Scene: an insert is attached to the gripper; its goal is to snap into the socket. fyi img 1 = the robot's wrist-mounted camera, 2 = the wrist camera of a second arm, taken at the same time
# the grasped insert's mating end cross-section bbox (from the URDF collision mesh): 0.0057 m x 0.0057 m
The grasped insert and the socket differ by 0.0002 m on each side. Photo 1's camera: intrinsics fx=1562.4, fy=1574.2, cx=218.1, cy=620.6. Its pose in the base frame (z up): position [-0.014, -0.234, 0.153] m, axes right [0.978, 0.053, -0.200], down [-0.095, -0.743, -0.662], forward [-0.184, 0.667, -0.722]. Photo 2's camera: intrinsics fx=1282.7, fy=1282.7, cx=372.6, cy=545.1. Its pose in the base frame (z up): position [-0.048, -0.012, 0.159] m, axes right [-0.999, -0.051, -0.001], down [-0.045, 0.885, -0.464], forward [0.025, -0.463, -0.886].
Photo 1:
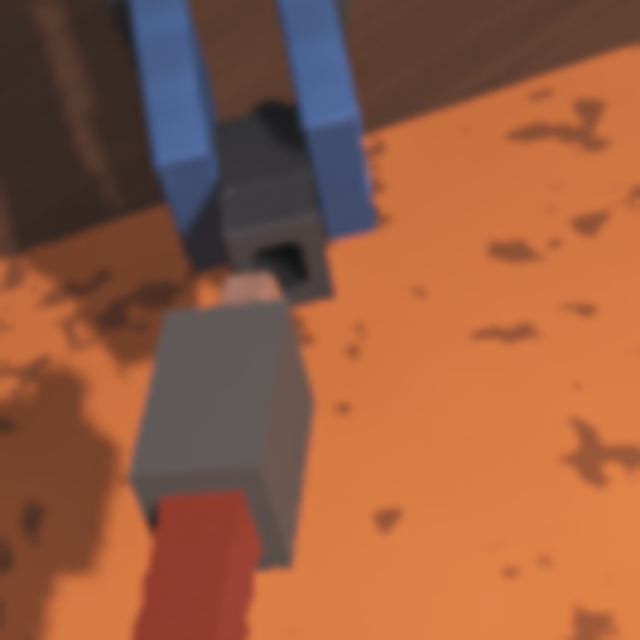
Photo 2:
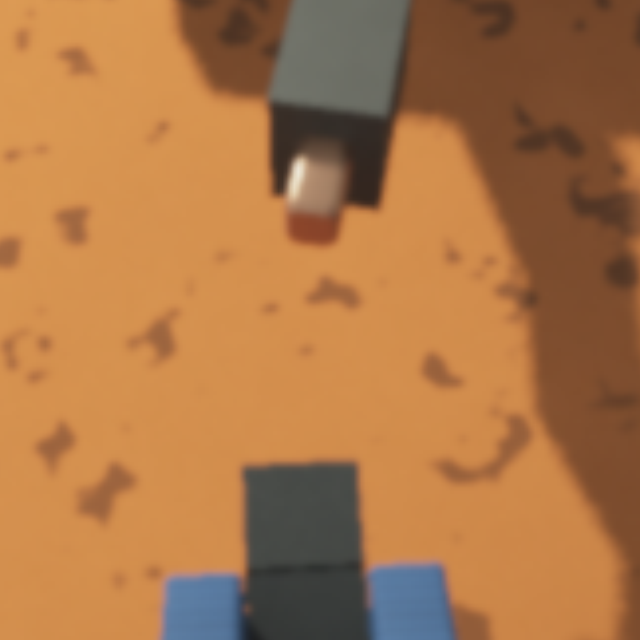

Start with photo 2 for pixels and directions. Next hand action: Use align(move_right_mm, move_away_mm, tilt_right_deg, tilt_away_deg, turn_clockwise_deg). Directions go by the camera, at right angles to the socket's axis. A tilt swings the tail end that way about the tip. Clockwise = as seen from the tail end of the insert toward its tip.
align(-2.4, 10.6, -12, -8, 0)
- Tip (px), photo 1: (254, 292)
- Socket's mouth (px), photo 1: (280, 268)
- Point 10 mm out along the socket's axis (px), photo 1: (286, 310)
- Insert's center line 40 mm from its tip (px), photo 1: (200, 585)
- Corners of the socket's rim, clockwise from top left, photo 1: (250, 252), (300, 240), (310, 285), (261, 296)
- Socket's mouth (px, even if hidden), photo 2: (301, 483)
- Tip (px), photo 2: (310, 229)
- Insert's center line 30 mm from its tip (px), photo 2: (353, 32)
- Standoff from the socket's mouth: 23 mm
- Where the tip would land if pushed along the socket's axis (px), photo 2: (322, 437)
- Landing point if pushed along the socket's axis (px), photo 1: (242, 191)
